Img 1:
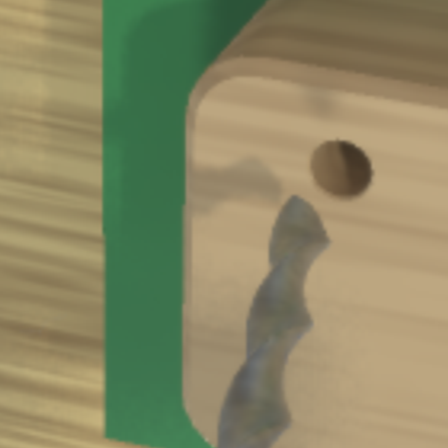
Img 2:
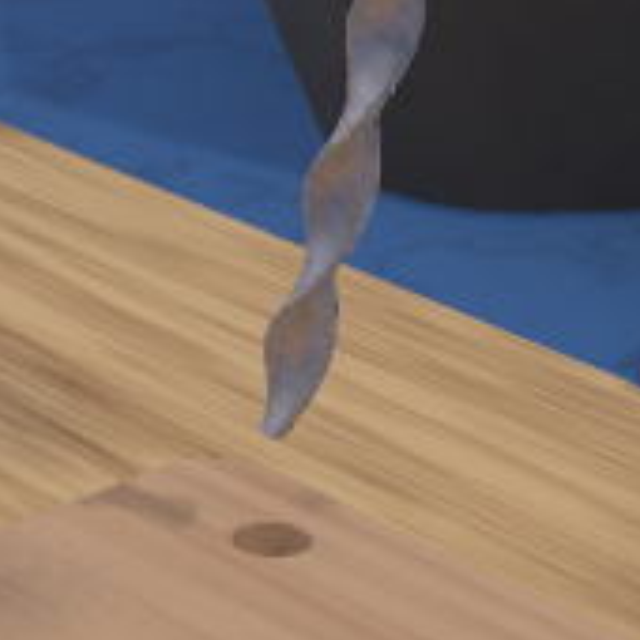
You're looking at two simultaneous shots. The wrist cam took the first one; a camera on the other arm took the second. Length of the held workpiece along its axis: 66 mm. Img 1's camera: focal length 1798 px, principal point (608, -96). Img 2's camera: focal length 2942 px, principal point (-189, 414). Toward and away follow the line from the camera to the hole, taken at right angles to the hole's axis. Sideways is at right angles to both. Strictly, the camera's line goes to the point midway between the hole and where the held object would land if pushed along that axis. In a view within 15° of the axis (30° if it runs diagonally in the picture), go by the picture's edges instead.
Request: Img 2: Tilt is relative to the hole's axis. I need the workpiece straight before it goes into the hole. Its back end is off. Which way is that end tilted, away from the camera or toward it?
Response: Toward the camera.
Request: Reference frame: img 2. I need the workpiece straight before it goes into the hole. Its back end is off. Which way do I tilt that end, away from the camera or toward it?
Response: Away from the camera.
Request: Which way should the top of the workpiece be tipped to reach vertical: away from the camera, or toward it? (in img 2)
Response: away
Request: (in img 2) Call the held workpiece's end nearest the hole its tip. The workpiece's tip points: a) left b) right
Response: a
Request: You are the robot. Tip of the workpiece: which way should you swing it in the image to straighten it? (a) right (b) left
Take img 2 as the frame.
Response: a
